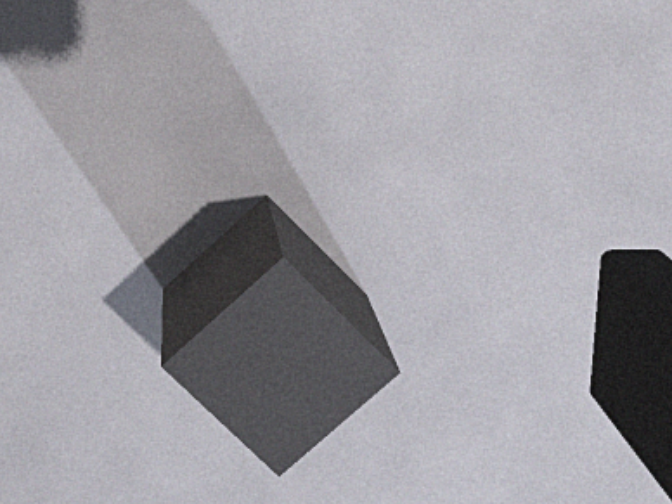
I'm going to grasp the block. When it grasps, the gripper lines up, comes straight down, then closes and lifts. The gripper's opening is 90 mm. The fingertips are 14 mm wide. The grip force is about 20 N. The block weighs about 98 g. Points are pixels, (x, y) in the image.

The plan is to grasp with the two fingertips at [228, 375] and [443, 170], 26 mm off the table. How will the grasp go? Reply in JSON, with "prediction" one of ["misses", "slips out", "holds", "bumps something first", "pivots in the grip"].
{"prediction": "bumps something first"}
